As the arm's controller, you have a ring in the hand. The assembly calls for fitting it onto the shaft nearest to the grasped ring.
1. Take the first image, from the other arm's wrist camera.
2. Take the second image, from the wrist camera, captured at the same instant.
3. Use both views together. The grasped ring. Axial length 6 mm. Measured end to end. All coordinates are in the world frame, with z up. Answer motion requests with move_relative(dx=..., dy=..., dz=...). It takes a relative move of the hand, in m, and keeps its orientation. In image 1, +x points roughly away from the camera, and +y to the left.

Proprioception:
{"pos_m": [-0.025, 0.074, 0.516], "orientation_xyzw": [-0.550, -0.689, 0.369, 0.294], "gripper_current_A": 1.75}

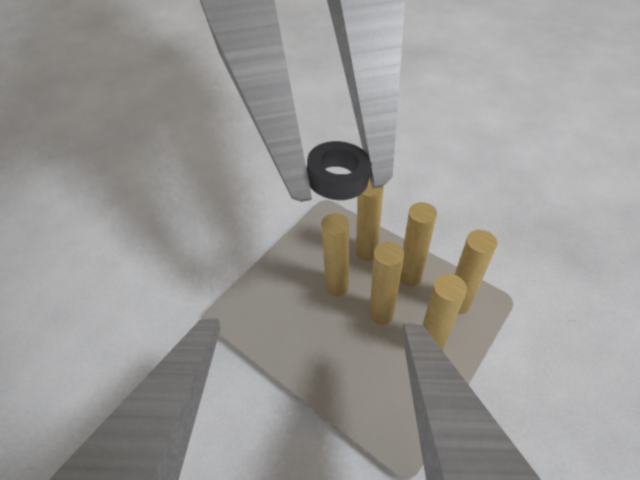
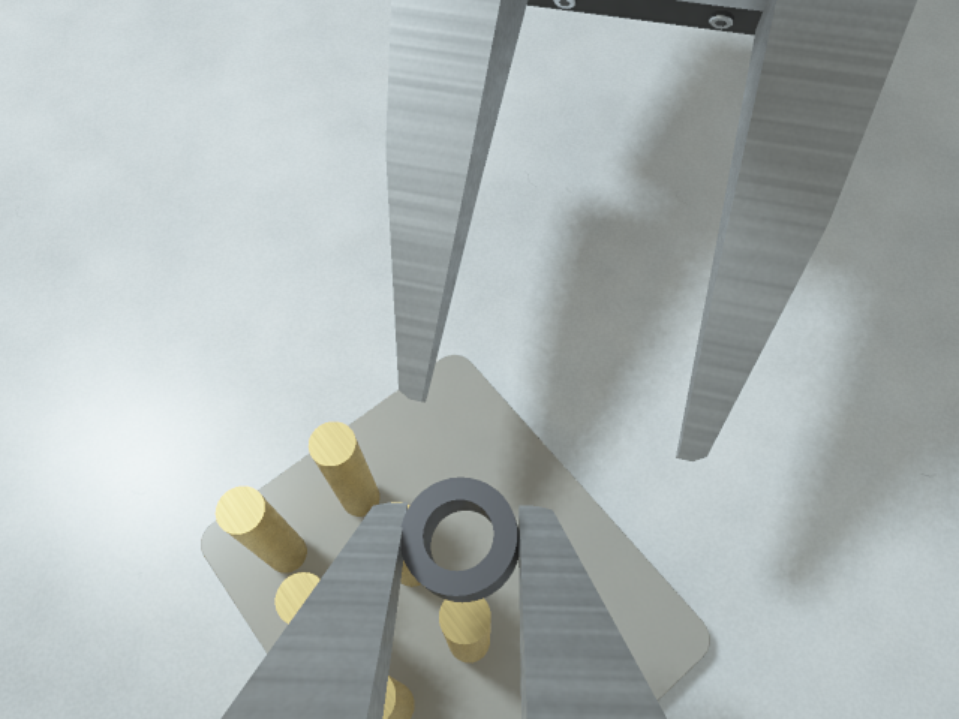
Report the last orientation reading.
[-0.550, -0.689, 0.369, 0.294]

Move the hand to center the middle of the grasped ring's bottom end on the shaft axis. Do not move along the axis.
move_relative(dx=0.006, dy=0.001, dz=0.000)
